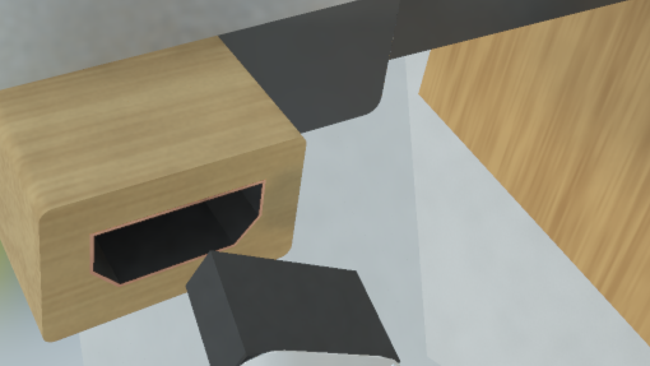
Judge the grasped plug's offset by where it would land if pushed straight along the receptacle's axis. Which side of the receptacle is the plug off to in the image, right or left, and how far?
Right, 5.5 mm

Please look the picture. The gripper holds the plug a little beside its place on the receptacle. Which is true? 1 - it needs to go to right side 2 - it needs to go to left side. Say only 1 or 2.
2

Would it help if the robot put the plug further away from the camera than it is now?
No

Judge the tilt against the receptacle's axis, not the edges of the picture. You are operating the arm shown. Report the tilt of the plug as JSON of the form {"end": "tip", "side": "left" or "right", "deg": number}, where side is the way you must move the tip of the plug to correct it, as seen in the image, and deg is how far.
{"end": "tip", "side": "left", "deg": 10}

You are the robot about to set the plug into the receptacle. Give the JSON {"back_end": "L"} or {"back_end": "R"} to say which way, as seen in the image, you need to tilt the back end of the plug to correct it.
{"back_end": "R"}

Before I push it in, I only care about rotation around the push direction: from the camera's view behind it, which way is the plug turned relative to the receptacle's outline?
Clockwise

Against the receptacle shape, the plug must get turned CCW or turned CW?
CCW

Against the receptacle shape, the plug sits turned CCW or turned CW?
CW
